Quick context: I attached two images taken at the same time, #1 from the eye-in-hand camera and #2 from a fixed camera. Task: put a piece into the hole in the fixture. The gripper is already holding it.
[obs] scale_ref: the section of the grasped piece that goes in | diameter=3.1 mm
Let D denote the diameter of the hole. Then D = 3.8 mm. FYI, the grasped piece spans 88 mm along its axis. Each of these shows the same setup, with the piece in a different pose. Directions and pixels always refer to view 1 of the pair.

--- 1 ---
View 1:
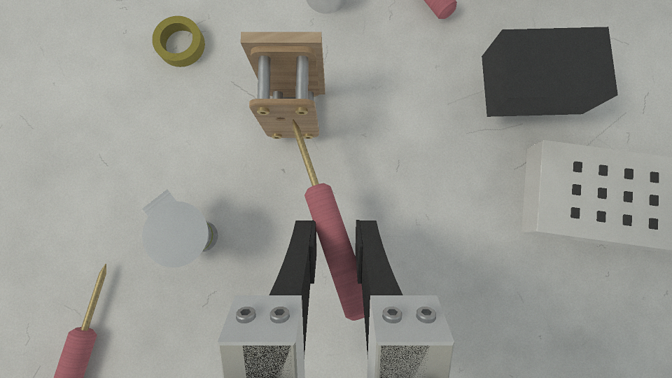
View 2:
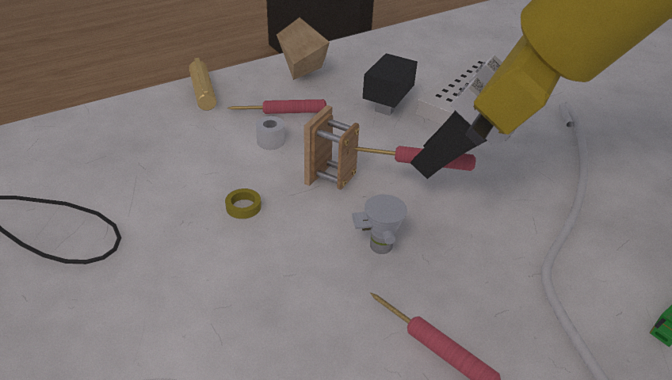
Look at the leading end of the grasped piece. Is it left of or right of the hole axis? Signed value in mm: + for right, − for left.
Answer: 5.3
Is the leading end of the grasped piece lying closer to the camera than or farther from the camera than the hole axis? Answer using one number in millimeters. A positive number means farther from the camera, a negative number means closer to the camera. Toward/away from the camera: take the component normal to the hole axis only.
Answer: -1.2
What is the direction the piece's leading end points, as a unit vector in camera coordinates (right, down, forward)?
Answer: [-0.33, -0.93, 0.15]

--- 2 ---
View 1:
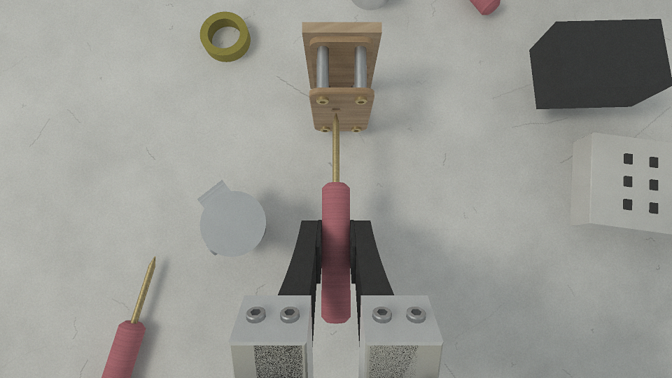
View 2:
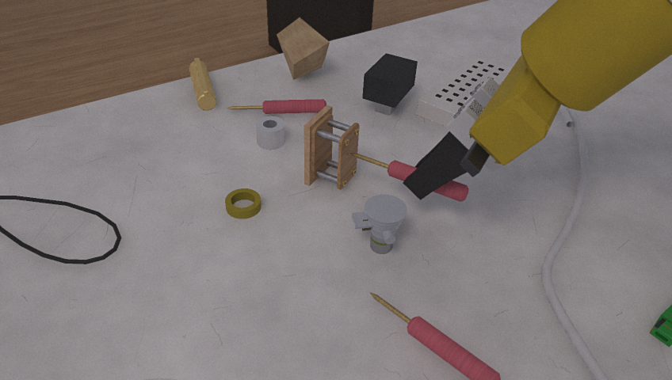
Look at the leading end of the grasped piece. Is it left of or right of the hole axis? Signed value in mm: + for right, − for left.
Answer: 0.0
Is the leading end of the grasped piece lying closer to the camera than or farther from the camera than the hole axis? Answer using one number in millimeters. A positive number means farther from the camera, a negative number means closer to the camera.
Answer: 0.0
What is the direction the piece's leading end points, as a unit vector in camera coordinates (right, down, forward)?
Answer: [0.00, -0.99, 0.17]

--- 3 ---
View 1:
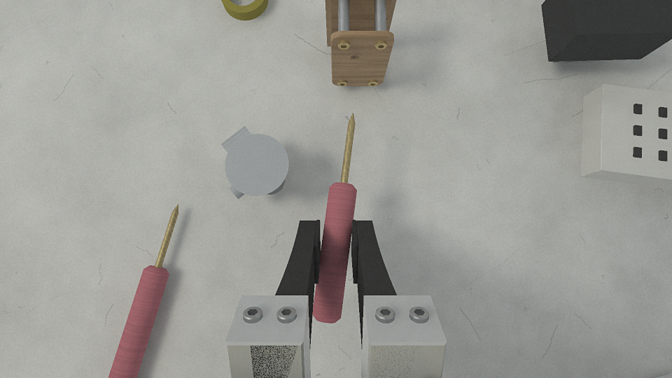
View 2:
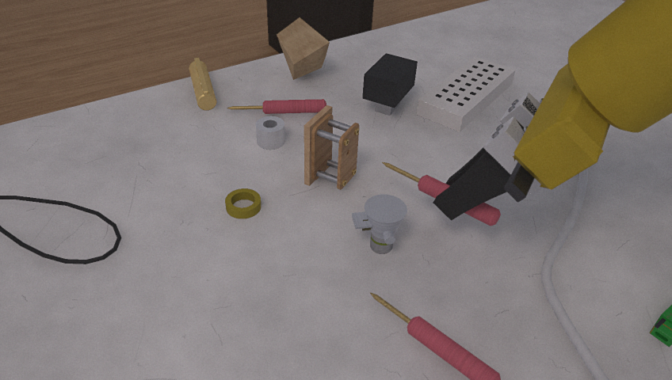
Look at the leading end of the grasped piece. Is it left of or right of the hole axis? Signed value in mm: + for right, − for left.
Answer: -1.2
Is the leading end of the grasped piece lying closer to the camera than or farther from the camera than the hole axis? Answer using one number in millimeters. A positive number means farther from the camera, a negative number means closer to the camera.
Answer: -2.9
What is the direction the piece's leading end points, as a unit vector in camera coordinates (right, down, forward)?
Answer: [0.13, -0.98, 0.14]

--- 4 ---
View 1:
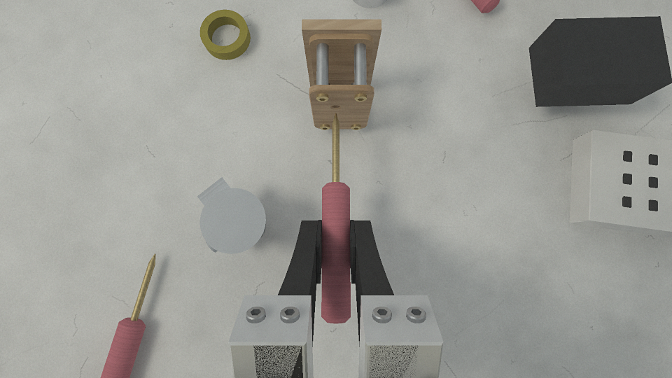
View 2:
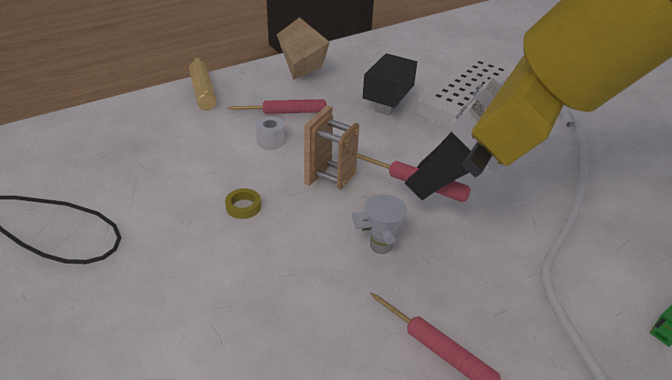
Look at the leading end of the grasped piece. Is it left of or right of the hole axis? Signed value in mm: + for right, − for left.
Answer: 0.0
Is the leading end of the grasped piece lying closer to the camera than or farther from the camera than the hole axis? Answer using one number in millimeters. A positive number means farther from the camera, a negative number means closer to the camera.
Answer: 0.0
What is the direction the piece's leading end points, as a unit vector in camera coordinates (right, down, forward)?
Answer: [0.00, -0.99, 0.17]

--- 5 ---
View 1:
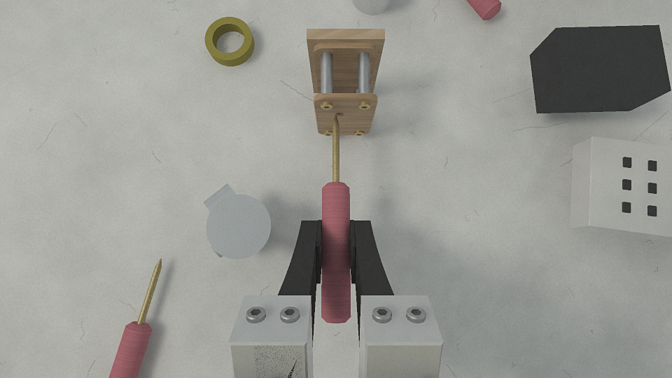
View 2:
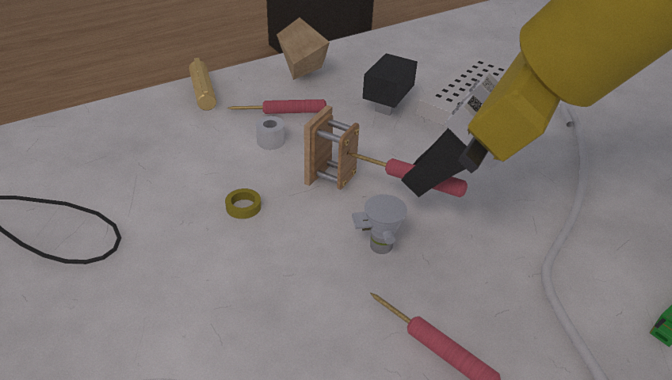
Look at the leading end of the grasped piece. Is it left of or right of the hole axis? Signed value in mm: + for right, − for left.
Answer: -1.7
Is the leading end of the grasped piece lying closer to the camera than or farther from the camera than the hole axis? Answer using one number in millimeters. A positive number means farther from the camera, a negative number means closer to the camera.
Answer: -0.7
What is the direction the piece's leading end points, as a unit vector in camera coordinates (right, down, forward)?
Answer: [0.00, -0.98, 0.21]
